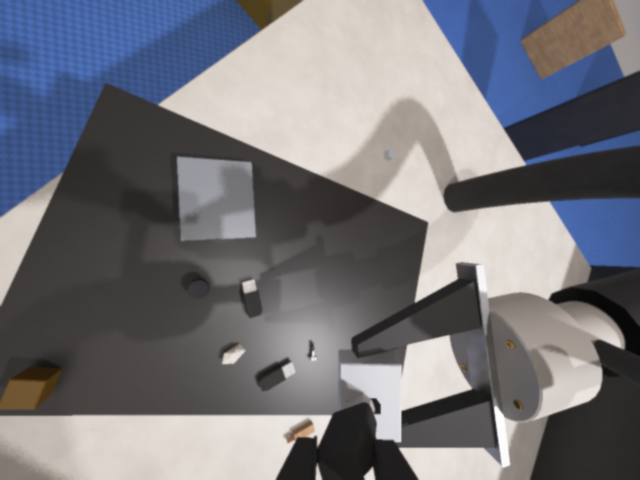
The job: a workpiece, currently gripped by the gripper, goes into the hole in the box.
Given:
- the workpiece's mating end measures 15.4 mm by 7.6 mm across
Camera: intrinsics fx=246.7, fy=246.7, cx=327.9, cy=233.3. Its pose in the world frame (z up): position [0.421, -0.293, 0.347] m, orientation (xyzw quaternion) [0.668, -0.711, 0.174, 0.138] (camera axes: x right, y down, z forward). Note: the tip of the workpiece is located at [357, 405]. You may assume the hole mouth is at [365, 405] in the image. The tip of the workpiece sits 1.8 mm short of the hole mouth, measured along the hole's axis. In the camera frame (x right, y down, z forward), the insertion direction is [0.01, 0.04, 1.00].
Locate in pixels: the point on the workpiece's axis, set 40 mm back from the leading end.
[344, 455]

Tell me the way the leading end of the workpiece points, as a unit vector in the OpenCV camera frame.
[0.24, 0.20, 0.95]

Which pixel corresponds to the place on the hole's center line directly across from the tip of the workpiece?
[366, 408]

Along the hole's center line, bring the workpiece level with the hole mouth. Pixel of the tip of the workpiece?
[357, 402]

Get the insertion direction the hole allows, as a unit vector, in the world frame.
[0.00, -0.44, -0.90]

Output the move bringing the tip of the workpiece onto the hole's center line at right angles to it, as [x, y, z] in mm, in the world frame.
[-1.8, -3.7, 1.8]

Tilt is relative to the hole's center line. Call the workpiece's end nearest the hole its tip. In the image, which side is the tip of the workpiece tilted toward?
Right

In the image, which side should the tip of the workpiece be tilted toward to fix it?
Left

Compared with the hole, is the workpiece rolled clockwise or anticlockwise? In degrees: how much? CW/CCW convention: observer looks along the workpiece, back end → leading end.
anticlockwise, 25 deg

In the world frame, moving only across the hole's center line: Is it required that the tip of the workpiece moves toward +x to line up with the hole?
no

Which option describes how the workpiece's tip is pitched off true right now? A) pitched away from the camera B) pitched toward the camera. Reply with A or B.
A

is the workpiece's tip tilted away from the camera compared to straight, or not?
yes

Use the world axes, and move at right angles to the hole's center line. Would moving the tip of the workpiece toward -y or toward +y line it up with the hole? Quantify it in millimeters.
-y, 3.7 mm

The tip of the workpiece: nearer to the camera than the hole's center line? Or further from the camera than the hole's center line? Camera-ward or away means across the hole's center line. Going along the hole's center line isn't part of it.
nearer

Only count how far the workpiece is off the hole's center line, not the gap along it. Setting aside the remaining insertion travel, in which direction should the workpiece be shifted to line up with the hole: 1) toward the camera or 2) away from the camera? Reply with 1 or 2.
2

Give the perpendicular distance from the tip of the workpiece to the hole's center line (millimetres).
4.5 mm
